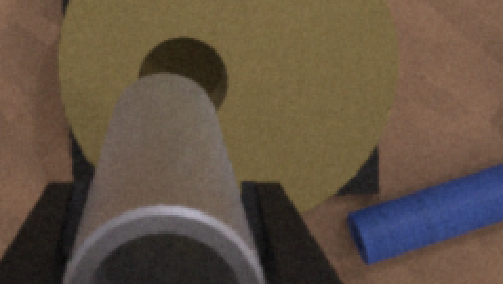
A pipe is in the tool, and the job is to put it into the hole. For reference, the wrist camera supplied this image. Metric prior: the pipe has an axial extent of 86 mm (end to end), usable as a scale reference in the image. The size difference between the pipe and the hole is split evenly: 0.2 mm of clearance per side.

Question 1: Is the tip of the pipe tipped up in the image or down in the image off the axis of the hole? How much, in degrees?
0 deg
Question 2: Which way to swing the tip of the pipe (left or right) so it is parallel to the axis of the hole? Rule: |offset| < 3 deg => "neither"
neither
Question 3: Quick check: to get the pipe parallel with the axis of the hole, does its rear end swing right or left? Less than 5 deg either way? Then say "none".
none
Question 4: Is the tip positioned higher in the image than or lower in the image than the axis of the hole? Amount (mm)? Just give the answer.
Lower, 3.7 mm
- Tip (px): [164, 125]
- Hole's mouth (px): [183, 82]
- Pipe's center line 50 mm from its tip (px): [164, 201]
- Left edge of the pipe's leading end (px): [111, 125]
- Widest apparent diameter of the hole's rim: 91 px
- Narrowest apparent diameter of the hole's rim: 89 px
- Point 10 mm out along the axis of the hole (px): [184, 89]
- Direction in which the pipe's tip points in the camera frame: [0.00, -0.07, 1.00]
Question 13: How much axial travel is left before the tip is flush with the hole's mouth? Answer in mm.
Can't tell exactly from nearly end-on: roughly 16 to 38 mm. A side view would help.
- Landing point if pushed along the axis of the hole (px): [164, 95]
